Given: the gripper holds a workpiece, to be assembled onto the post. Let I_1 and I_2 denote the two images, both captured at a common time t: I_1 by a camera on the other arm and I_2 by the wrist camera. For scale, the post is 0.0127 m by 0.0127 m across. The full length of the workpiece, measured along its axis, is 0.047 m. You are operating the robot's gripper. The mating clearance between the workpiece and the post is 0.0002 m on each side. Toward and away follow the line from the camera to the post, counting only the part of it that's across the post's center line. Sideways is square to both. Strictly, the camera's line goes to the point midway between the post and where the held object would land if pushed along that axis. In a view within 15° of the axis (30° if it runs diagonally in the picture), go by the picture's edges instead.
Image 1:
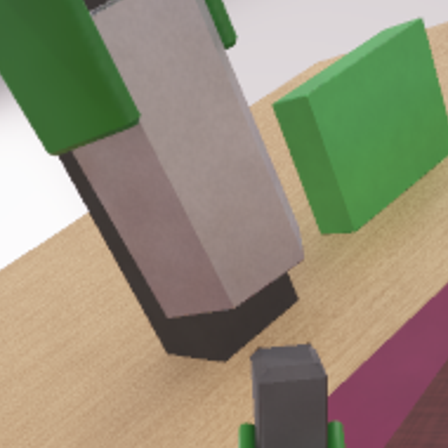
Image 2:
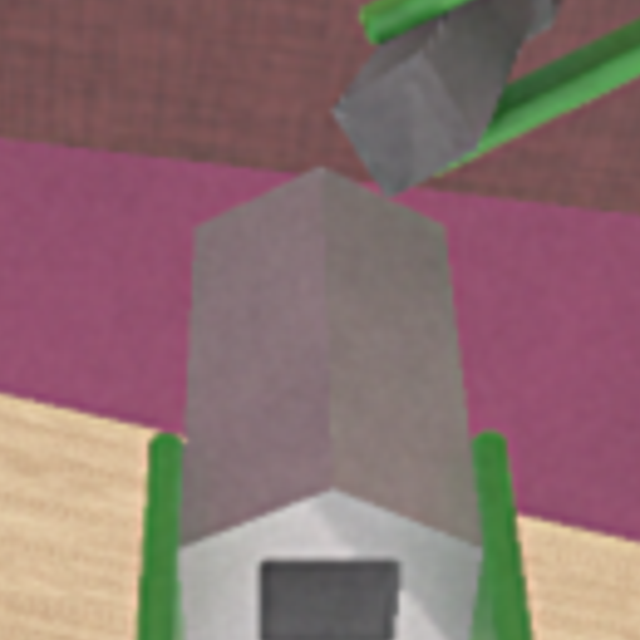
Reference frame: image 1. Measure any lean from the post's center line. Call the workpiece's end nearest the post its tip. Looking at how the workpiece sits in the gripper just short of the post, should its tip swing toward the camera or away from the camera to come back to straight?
Its tip should swing 5° toward the camera.

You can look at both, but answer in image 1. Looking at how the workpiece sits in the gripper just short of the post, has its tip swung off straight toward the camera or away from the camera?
Its tip has swung 5° away from the camera.

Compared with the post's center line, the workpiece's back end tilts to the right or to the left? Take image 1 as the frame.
left

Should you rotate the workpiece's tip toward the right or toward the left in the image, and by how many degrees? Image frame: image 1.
Toward the left, 21°

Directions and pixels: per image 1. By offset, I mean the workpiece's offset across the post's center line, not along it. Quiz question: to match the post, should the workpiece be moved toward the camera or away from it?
Toward it

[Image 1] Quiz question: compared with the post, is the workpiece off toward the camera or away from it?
Away from it

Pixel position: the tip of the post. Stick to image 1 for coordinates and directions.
(287, 355)

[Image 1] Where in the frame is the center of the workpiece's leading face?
(235, 272)

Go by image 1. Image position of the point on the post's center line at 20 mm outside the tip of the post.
(283, 245)

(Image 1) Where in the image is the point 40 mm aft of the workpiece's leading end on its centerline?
(127, 51)

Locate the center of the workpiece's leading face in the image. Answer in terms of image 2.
(318, 281)

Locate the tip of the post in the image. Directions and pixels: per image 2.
(401, 133)

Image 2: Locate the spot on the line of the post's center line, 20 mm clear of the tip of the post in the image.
(366, 193)

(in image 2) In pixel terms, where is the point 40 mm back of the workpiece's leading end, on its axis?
(326, 549)

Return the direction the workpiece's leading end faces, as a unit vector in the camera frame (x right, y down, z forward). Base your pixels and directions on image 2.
[0.01, -0.76, 0.65]

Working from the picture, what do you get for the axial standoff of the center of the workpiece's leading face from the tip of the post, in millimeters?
11.7 mm

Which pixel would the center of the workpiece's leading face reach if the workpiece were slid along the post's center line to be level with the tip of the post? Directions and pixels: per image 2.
(340, 243)

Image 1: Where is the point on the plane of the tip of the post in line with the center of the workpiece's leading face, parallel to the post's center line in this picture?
(239, 331)

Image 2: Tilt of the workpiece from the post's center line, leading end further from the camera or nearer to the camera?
nearer

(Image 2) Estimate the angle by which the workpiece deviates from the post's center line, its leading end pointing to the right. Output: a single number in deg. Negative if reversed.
-20

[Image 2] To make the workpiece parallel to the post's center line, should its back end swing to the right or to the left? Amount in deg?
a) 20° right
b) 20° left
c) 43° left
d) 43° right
b
